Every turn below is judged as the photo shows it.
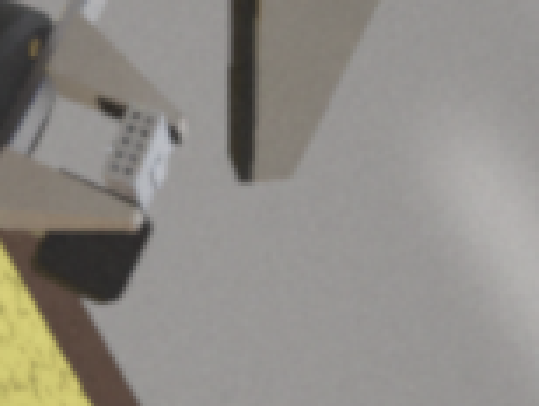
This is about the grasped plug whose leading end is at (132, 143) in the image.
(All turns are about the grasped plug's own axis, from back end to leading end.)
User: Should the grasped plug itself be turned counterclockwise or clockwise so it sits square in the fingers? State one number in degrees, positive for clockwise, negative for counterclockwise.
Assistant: 4

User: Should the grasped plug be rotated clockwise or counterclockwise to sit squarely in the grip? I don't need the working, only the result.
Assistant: clockwise

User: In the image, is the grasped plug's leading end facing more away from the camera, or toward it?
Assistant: toward
